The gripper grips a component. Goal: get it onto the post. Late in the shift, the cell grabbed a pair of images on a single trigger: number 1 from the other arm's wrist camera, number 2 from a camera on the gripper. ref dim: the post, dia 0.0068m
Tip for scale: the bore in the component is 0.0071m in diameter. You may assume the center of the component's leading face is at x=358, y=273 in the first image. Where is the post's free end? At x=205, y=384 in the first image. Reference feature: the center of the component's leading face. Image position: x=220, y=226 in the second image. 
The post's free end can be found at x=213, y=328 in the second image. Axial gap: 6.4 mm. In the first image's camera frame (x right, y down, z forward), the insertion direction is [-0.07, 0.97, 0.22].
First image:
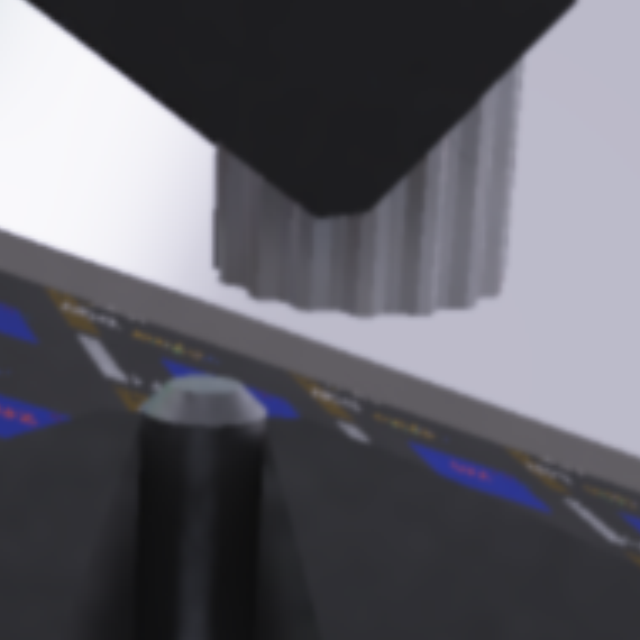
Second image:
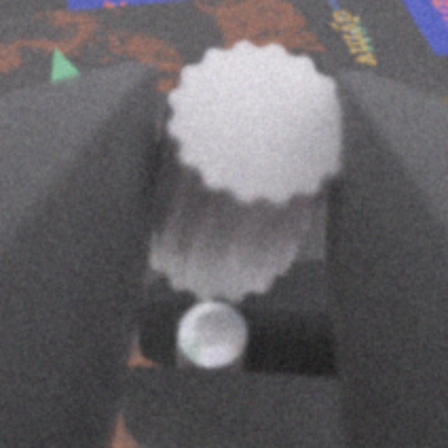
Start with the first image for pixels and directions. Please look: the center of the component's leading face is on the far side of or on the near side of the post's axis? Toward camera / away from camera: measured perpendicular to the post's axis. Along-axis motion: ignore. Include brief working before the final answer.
The first image: leading end at x=358, y=273, post at x=205, y=384
The second image: leading end at x=220, y=226, post at x=213, y=328
Let g be the gap along the axis, d the offset away from the first image's camera, and s the offset to the right in the first image
s ≈ 8.0 mm
In the first image it looks 6.4 mm out along the axis: 0.97 g + 0.23 d - 0.01 s = 6.4
In the second image it looks -0.5 mm across the axis (right is positive): -1.0 d + 0.1 s = -0.5
Solving: g = 6.4 mm, d = 1.3 mm
Answer: Far side
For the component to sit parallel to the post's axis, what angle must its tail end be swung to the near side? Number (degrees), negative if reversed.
-7
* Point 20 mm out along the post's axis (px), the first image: x=222, y=9
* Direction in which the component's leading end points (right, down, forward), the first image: [-0.06, 0.94, 0.33]
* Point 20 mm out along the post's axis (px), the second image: x=223, y=238
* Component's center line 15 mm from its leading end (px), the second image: x=247, y=155
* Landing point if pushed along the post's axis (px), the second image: x=217, y=254
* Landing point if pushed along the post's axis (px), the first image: x=351, y=387
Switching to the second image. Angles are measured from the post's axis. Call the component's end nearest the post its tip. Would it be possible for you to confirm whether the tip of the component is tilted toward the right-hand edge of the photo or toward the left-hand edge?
It is tilted toward the left-hand edge.
